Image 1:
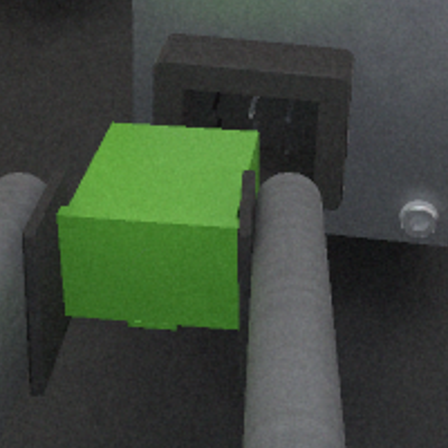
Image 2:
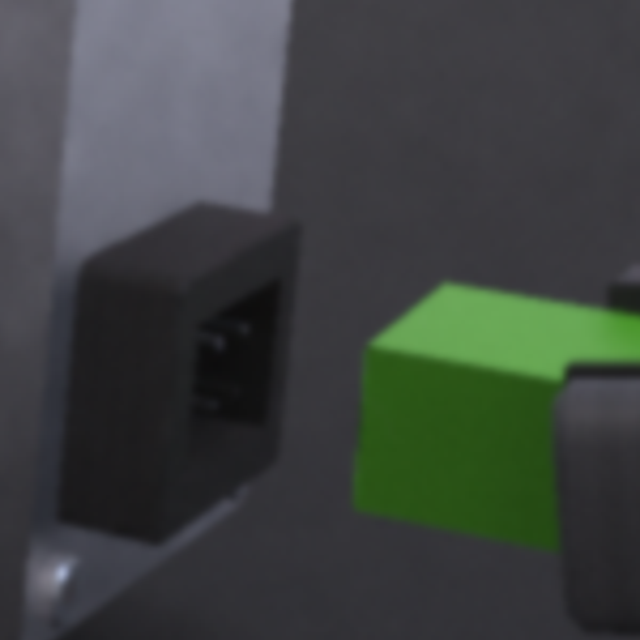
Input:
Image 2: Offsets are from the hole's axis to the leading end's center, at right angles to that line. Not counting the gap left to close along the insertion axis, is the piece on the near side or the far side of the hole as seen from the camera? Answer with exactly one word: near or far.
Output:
near
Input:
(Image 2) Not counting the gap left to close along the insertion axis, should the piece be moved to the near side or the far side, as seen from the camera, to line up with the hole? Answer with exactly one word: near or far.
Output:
far
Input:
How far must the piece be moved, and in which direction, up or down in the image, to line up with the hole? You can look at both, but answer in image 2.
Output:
1.5 mm down
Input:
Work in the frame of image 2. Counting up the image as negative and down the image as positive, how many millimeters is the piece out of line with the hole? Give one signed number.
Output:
-1.5 mm
